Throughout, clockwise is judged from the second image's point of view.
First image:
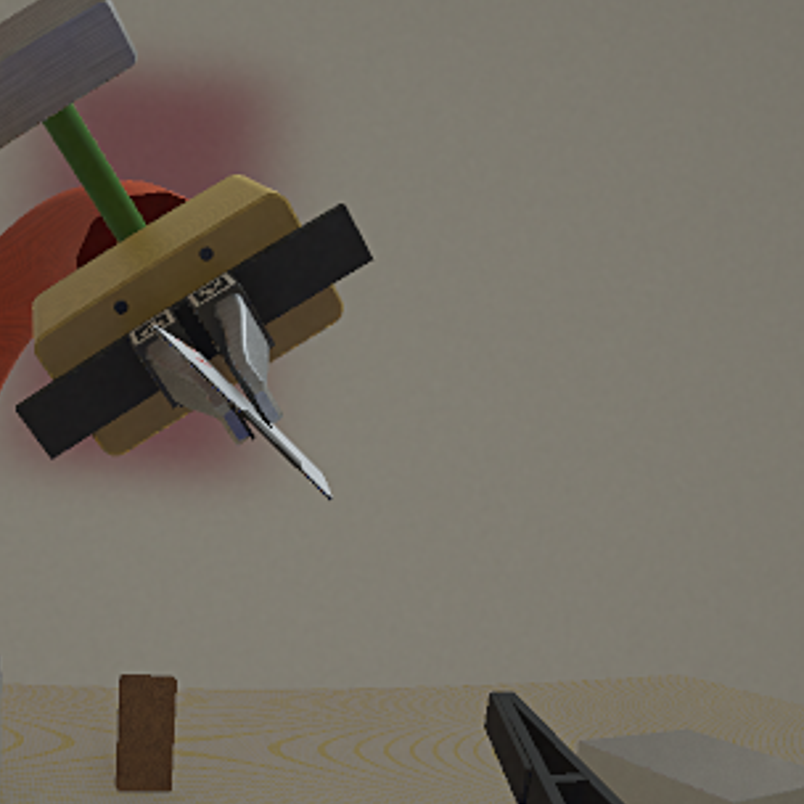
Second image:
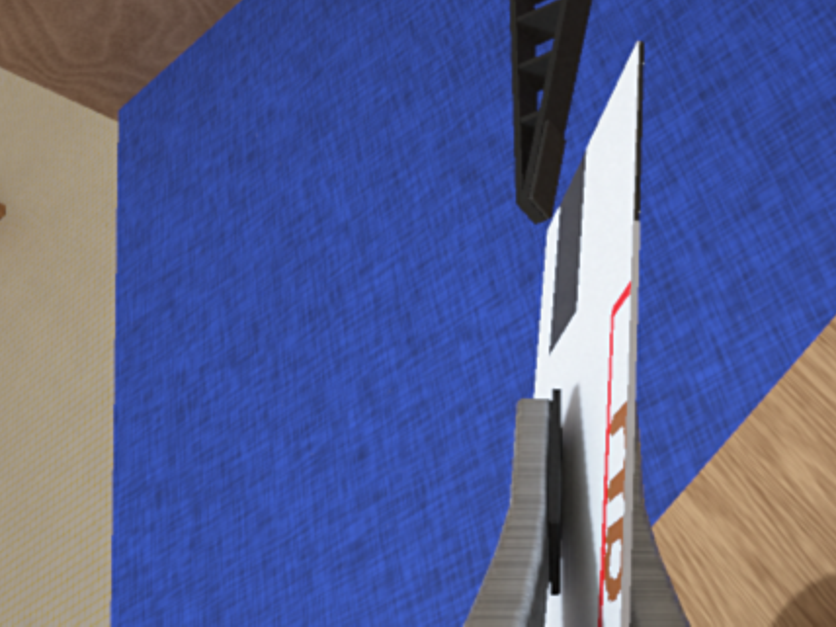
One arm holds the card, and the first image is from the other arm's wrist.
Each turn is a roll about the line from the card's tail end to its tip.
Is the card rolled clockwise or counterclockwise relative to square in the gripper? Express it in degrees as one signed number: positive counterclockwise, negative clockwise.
-14
